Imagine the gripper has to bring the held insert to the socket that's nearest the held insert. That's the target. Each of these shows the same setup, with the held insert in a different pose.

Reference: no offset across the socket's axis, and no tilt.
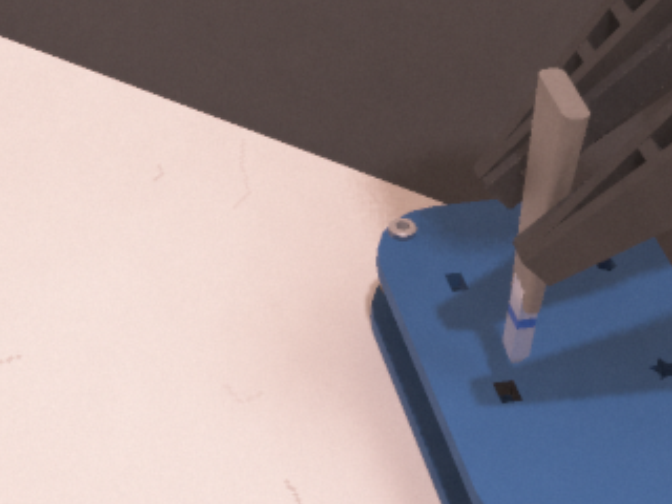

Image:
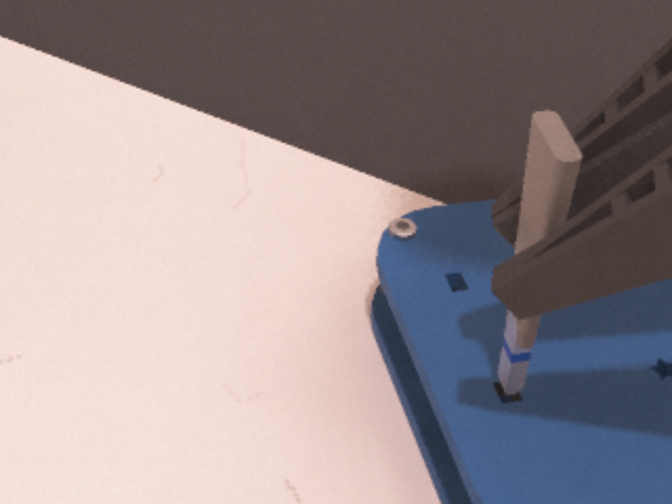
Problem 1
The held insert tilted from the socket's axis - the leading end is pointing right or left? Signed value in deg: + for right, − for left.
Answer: 0.0

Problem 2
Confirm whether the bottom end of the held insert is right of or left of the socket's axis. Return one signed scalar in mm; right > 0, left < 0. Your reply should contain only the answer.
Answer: 0.1

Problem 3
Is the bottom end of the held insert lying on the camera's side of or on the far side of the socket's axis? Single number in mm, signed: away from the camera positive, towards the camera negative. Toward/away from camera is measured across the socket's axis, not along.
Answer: 0.1

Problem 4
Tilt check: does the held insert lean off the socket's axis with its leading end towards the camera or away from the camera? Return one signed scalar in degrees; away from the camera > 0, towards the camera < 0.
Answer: 0.0

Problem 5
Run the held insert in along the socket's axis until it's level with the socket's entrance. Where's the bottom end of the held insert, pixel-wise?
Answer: [508, 391]
